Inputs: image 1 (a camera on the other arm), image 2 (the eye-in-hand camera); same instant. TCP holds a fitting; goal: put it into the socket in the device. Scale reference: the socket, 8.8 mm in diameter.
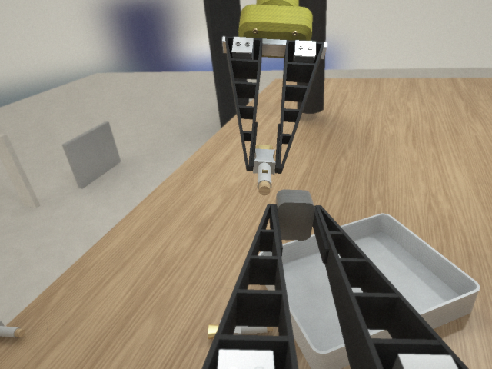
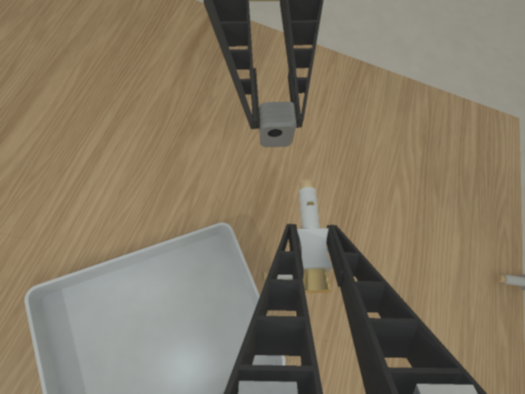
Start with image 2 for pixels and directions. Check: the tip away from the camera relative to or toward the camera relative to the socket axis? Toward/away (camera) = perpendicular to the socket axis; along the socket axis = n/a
away
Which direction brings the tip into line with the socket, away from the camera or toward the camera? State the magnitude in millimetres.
toward, 13.2 mm
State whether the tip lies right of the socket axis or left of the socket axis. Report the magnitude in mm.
right, 15.2 mm
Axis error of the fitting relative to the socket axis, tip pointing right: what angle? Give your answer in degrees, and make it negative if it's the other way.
1
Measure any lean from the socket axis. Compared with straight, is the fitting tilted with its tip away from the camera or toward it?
It's tilted with its tip away from the camera.
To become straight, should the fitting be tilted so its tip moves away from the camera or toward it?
It should be tilted so its tip moves toward the camera.
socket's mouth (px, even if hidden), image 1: (295, 200)
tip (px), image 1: (264, 190)
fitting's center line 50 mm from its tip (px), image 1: (264, 156)
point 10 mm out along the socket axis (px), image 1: (293, 191)
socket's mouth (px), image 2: (275, 133)
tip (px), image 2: (306, 182)
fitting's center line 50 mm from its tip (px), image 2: (314, 265)
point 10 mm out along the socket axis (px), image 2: (276, 147)
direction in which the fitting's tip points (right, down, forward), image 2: [-0.03, -0.90, 0.44]
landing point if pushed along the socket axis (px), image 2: (301, 141)
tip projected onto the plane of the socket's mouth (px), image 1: (266, 213)
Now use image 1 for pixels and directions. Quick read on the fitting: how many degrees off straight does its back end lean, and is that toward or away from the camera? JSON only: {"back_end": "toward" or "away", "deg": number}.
{"back_end": "toward", "deg": 3}
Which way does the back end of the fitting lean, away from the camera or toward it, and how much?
Toward the camera, 3 degrees.
